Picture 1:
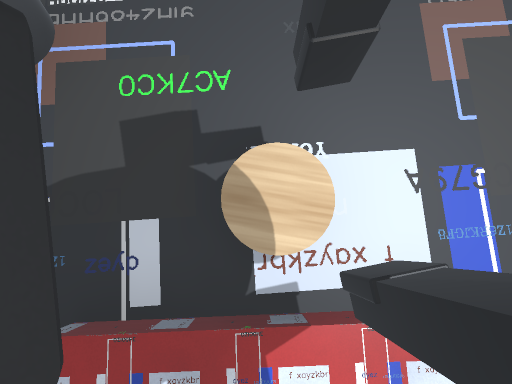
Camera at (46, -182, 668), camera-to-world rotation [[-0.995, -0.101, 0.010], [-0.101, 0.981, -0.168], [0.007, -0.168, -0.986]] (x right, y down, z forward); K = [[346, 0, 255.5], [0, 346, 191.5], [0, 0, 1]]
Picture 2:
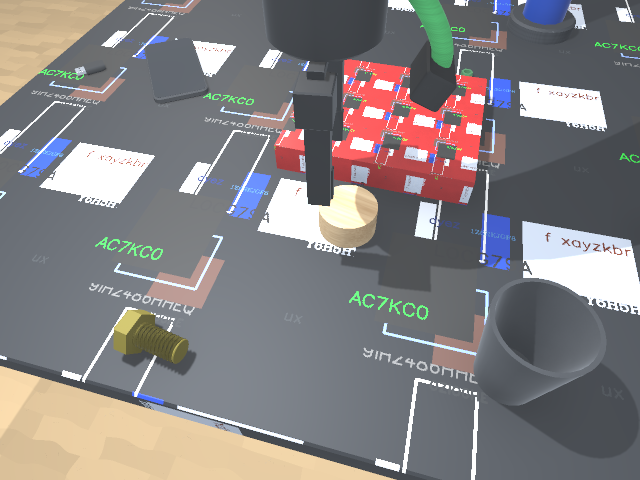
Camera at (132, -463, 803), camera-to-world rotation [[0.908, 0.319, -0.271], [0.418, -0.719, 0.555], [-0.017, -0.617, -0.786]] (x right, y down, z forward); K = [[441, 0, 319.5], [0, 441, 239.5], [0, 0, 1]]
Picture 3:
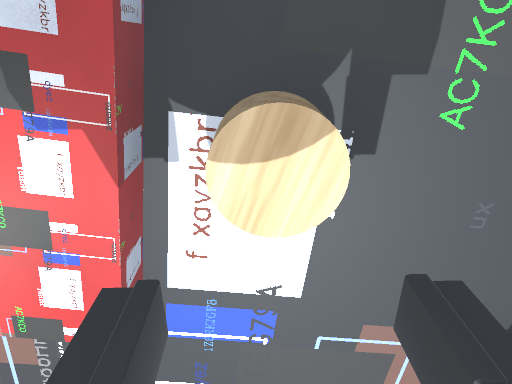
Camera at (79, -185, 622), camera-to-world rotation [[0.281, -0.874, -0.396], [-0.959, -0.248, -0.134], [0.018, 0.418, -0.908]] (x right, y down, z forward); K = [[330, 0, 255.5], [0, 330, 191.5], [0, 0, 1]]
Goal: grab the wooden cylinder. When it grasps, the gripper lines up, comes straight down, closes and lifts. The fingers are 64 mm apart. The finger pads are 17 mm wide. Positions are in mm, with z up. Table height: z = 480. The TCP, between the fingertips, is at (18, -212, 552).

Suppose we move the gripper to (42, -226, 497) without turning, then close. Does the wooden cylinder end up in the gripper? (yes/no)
no
